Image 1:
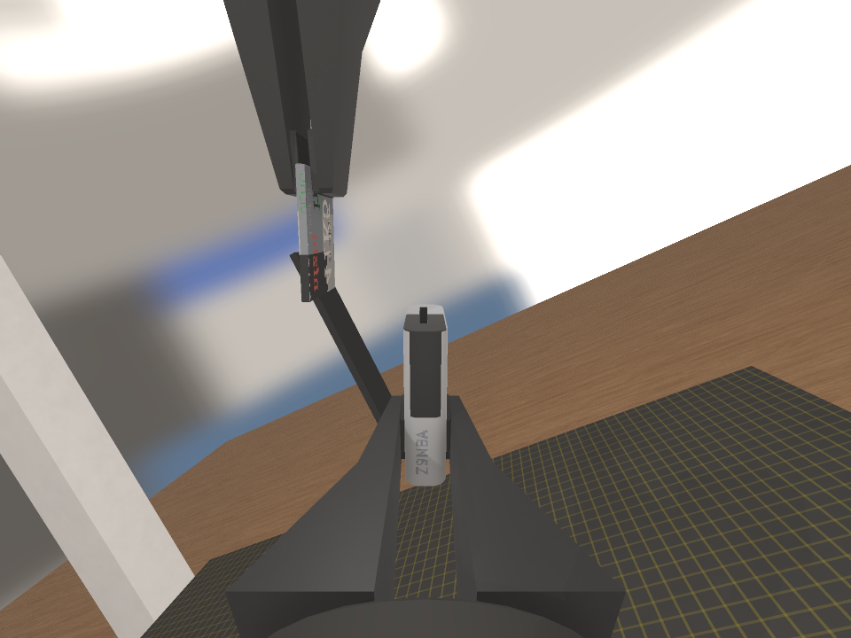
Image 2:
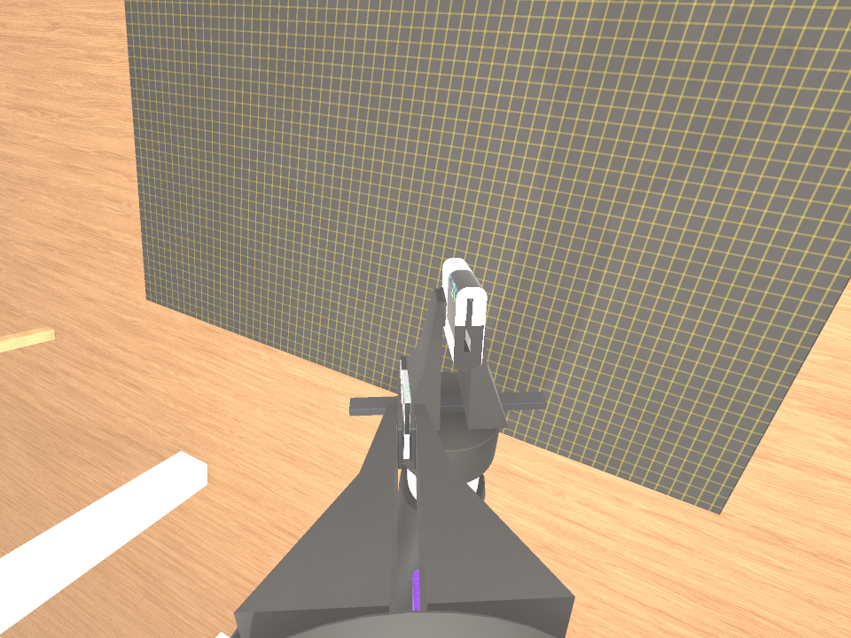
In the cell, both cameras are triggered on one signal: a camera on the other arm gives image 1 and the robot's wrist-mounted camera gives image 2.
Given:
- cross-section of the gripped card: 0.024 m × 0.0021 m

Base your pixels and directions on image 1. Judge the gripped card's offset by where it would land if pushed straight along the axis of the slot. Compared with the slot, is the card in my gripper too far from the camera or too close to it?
It's too close to the camera.
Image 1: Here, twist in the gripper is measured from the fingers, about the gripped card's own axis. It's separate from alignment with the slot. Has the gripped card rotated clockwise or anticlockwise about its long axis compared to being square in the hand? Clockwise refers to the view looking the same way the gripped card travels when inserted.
Clockwise
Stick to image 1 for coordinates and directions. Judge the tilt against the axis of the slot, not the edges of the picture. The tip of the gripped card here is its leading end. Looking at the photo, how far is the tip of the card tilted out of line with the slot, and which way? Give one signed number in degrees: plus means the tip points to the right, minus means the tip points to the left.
-1.6°
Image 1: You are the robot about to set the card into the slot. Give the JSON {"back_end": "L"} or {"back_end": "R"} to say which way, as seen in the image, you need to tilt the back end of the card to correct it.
{"back_end": "L"}
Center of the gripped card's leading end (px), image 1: [320, 294]
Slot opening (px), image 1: [423, 314]
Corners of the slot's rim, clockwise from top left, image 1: [419, 306], [427, 306], [427, 323], [418, 323]
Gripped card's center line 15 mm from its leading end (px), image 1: [318, 238]
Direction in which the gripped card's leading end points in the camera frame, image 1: [-0.03, 0.97, 0.23]
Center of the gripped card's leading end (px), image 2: [402, 381]
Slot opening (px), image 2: [468, 325]
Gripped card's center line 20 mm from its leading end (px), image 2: [405, 410]
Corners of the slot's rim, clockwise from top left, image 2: [466, 298], [473, 298], [470, 351], [463, 351]
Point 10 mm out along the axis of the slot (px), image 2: [472, 336]
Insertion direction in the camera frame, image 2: [-0.07, -0.39, 0.92]
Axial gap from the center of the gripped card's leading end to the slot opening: 10.2 mm
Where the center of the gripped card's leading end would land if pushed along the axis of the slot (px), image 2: [402, 368]
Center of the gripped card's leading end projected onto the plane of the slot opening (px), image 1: [322, 329]
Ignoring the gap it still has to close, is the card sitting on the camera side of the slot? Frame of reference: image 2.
No
